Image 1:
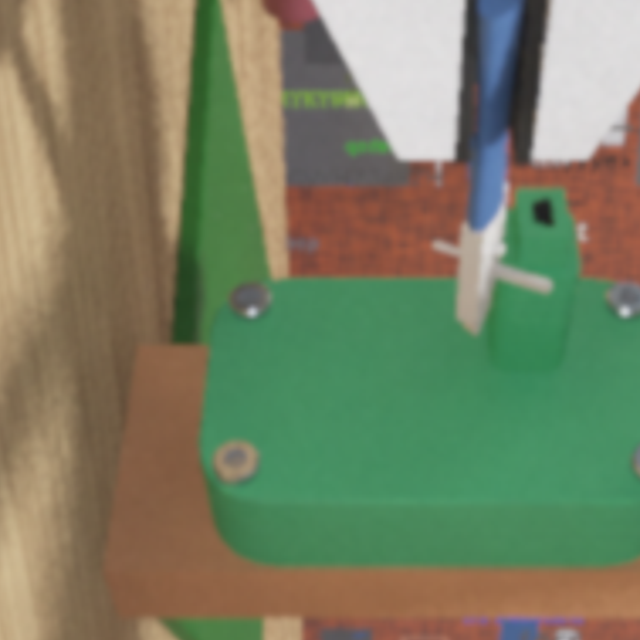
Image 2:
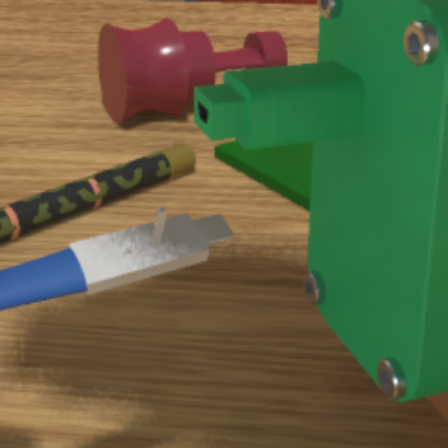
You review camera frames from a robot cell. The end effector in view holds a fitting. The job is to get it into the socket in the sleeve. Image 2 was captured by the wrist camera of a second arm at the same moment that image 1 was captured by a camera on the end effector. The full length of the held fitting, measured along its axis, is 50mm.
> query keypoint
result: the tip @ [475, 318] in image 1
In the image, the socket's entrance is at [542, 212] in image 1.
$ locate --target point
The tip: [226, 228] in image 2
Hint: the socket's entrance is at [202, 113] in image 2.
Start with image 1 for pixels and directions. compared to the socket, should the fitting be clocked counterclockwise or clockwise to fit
counterclockwise
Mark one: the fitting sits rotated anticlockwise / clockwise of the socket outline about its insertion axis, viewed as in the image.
clockwise
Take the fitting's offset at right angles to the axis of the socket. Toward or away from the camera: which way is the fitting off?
Toward the camera
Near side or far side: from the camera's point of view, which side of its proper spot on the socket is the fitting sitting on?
Near side
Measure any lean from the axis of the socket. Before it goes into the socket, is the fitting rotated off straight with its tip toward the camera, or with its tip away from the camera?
It's rotated with its tip away from the camera.
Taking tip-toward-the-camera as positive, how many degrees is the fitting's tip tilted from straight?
-10 degrees
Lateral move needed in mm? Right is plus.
6 mm
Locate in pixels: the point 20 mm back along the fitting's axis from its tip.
[484, 216]
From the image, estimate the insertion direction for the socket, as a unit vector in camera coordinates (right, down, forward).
[0.00, 0.62, 0.78]
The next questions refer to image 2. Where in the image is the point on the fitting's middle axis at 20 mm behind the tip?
[91, 265]
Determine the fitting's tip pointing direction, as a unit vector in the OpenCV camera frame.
[0.89, -0.16, 0.42]
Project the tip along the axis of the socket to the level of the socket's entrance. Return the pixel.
[247, 225]
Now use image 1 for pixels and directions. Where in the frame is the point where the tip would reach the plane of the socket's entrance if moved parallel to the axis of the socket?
[473, 335]
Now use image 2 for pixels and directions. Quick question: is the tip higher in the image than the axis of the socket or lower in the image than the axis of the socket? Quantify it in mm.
Lower, 17 mm
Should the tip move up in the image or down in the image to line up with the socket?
Up
